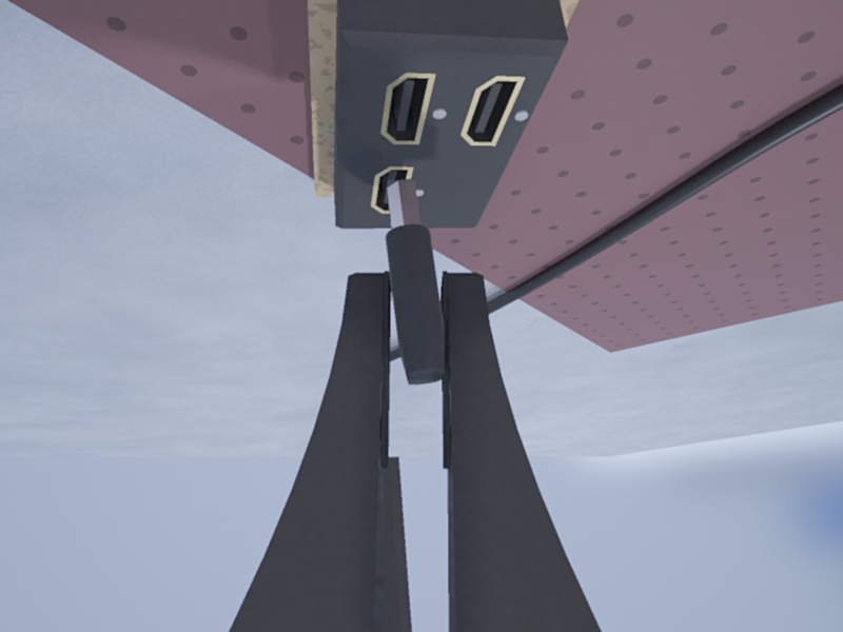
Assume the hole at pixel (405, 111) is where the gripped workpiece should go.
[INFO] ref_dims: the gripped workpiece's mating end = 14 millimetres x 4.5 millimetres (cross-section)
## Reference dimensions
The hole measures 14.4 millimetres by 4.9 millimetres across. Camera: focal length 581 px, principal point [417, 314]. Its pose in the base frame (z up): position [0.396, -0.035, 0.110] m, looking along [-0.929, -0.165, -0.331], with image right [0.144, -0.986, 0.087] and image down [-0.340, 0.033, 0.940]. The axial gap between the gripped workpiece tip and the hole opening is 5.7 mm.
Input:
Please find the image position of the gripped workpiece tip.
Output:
[401, 198]
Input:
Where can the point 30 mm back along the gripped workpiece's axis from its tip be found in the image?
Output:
[424, 368]
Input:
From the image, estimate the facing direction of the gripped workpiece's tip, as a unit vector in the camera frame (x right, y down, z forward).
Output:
[-0.13, -0.96, 0.25]
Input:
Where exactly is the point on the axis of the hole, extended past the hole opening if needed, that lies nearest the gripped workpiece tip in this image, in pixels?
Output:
[408, 143]
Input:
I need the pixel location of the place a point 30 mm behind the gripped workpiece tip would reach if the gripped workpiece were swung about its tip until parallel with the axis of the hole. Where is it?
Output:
[416, 366]
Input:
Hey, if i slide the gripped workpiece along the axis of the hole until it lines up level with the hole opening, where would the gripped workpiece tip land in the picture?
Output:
[398, 170]
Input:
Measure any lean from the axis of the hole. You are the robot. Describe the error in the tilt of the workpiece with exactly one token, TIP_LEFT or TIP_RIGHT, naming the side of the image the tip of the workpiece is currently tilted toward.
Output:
TIP_LEFT
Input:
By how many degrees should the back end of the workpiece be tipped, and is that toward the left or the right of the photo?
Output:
2°, toward the left.
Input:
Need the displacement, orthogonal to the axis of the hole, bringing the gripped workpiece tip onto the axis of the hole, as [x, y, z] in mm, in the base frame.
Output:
[15.5, 0.8, 0.0]
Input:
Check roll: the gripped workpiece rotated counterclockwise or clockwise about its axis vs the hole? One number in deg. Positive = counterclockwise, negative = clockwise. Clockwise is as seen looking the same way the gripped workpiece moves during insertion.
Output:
9
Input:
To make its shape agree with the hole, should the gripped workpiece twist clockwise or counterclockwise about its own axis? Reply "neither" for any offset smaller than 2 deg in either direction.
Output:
clockwise
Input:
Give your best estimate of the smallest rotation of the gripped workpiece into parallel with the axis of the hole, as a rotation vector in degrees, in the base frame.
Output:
[-3, 4, 0]
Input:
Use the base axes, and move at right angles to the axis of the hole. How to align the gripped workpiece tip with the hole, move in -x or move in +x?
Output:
+x
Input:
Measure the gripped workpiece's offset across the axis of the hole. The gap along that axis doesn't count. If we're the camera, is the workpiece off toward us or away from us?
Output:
away from us
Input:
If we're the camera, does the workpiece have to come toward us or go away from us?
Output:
toward us
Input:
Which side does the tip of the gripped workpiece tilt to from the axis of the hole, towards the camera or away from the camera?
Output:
towards
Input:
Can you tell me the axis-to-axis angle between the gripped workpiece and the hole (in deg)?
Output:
5 deg
